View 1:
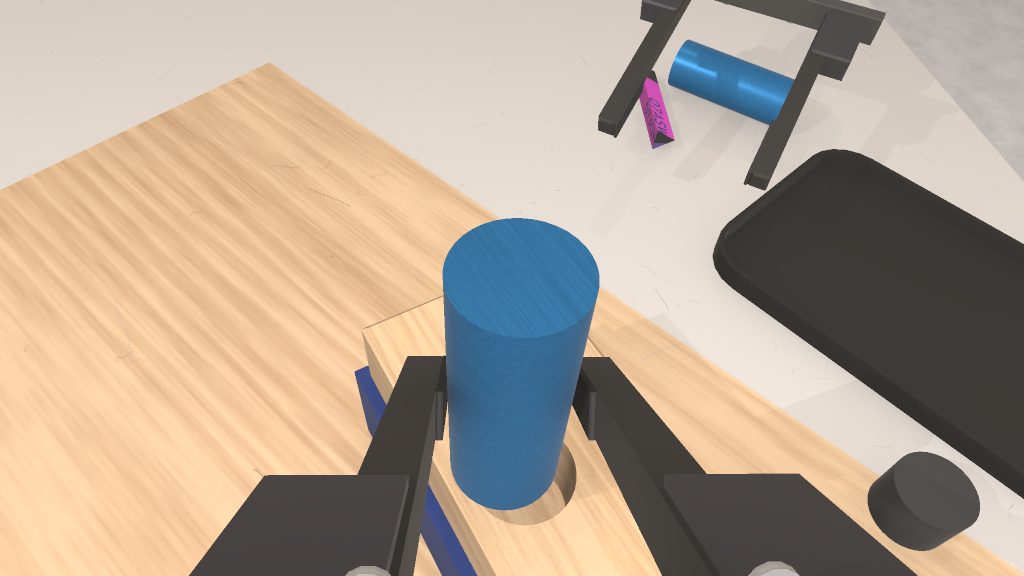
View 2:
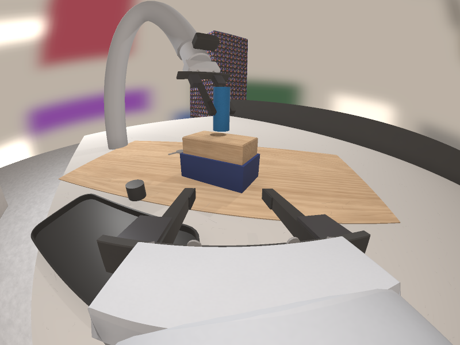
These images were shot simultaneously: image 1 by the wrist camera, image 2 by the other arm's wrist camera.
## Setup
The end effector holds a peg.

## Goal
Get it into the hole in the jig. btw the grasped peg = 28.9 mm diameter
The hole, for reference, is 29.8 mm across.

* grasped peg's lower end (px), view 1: [503, 457]
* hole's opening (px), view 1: [523, 471]
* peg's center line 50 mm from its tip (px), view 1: [513, 352]
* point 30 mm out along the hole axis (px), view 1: [531, 420]
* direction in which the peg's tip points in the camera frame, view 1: [-0.05, 0.64, 0.77]
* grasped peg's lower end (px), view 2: [221, 130]
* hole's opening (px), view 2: [218, 134]
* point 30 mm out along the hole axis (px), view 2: [218, 117]
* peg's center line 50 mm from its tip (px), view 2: [221, 101]
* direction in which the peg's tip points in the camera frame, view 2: [-0.03, 0.91, 0.40]
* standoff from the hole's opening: 0.8 cm
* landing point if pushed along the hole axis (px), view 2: [221, 134]
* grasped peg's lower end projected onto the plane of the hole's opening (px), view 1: [502, 470]

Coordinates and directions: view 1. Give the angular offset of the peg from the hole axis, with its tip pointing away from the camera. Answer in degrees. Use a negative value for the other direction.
-0.7

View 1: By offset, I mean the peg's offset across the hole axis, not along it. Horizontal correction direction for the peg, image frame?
right

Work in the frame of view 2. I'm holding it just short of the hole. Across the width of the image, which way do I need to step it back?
To the left.

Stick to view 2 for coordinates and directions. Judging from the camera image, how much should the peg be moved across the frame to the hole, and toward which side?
5 mm toward the left
